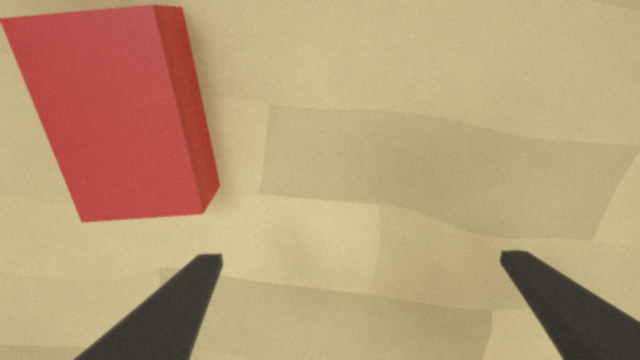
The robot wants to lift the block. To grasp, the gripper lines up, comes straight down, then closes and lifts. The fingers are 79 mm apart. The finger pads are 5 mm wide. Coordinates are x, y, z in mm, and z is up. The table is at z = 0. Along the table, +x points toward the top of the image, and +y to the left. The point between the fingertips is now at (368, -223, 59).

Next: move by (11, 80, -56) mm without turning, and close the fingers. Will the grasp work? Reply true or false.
true
